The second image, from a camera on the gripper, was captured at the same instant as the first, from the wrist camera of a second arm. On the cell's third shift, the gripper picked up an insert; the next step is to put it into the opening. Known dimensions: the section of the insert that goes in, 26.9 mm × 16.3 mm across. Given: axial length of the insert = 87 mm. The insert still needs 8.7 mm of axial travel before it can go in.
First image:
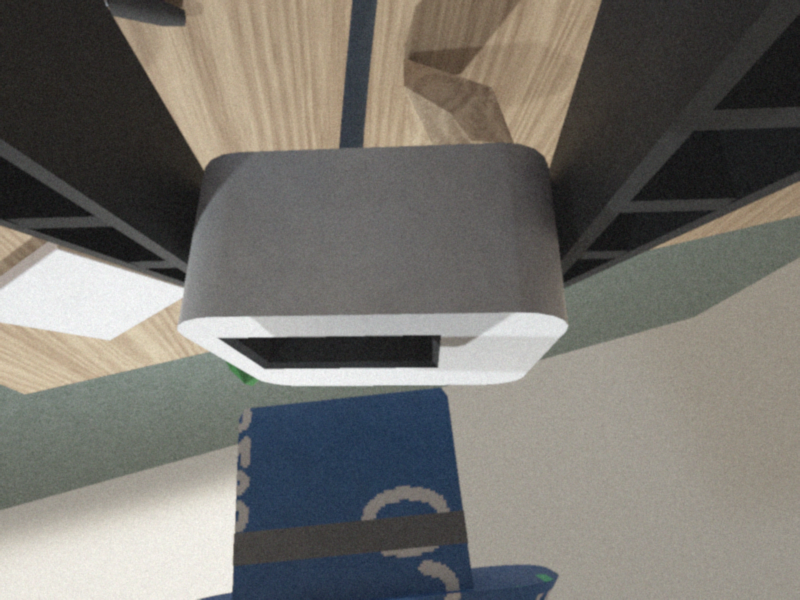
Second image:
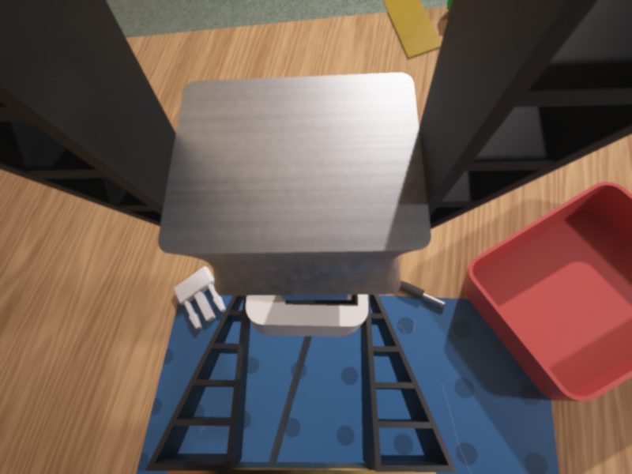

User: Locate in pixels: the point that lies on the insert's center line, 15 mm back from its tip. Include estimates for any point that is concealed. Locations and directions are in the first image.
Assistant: (358, 523)

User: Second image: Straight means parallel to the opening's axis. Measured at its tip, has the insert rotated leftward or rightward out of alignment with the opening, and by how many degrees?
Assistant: Rightward, 5°

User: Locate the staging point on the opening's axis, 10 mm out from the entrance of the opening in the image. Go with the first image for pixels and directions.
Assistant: (337, 420)

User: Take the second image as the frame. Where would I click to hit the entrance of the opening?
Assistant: (321, 282)

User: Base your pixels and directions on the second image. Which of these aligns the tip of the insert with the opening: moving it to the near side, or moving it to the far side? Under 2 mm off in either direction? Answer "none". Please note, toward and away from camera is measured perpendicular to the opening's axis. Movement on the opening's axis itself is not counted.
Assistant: Far side

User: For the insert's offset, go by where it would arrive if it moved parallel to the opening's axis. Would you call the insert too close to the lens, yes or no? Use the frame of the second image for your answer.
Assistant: Yes

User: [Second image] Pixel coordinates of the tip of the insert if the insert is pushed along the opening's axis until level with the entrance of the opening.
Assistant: (315, 287)

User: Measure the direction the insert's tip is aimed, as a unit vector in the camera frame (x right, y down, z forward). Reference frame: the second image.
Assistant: [0.05, 0.36, 0.93]

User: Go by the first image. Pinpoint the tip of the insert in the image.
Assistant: (352, 409)

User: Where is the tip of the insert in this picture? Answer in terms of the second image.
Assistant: (317, 280)

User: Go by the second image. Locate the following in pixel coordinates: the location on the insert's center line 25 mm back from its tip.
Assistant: (313, 261)

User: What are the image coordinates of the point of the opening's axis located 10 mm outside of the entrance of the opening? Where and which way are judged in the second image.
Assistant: (323, 274)

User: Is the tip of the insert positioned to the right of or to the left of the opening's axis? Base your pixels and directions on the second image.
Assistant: Left

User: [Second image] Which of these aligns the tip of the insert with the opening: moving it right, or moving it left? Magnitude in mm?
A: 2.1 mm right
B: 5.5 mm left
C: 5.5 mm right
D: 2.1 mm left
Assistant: A

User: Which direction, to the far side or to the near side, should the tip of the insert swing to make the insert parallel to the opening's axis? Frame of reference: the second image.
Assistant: Near side

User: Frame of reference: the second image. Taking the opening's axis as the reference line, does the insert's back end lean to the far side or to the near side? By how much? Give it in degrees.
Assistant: 4° to the near side

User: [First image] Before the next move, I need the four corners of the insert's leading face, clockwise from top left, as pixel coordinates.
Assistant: (245, 408), (441, 387), (439, 409), (281, 426)

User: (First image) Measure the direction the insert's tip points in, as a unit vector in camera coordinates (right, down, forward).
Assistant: [-0.09, -0.92, 0.39]

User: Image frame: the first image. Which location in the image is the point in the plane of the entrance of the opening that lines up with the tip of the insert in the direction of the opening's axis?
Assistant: (354, 350)

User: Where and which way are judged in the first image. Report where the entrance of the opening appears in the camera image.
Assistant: (340, 354)

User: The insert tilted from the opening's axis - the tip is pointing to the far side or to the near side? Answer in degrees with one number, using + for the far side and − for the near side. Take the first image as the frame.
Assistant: 4

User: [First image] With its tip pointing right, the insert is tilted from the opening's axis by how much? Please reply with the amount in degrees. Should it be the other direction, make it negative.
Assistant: -5

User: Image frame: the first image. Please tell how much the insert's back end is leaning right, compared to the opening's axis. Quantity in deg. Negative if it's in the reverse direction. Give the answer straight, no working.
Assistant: 5
